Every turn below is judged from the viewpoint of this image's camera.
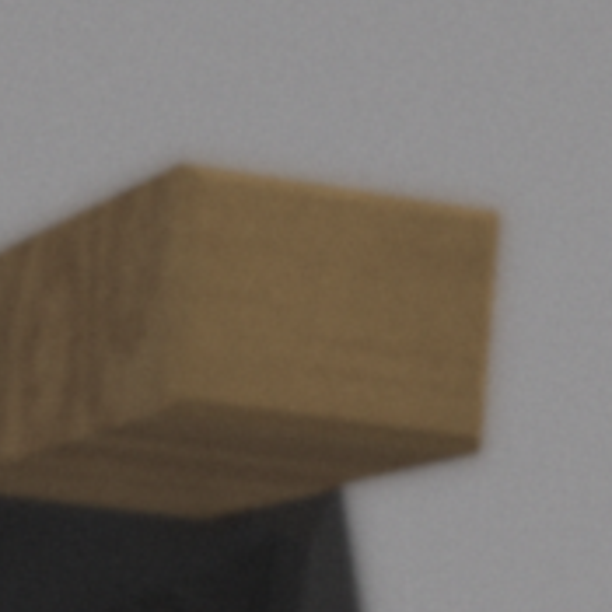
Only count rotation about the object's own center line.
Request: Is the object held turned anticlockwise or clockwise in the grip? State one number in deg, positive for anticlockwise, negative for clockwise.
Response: 19
